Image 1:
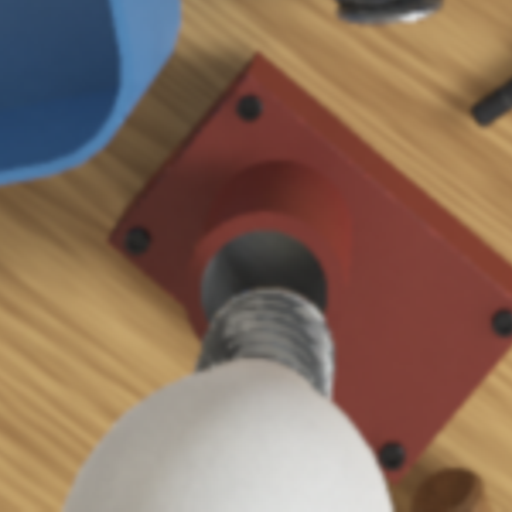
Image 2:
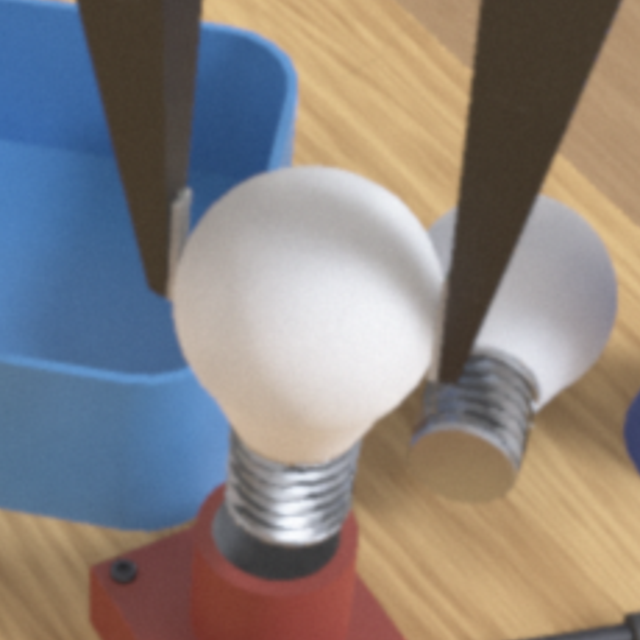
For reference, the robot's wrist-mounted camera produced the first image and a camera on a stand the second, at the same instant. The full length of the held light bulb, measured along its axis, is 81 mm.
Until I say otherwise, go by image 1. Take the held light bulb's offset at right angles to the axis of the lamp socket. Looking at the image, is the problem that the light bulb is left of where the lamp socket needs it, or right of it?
It's right of it.

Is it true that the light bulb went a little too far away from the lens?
Yes

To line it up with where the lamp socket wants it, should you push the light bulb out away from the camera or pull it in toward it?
Pull in
